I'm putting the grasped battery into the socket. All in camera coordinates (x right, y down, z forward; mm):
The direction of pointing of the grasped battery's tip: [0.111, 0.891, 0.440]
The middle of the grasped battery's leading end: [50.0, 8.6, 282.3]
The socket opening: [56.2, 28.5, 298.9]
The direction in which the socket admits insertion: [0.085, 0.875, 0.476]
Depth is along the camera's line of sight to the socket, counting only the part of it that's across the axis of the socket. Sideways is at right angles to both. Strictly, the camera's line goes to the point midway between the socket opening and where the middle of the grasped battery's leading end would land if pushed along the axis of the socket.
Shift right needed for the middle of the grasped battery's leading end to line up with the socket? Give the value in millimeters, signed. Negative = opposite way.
3
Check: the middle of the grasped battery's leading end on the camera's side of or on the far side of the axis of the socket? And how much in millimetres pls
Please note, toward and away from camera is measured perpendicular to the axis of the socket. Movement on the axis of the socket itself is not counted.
6 mm to the camera's side
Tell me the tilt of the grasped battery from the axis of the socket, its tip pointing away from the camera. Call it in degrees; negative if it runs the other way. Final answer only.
-2
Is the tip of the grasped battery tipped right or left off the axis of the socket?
right
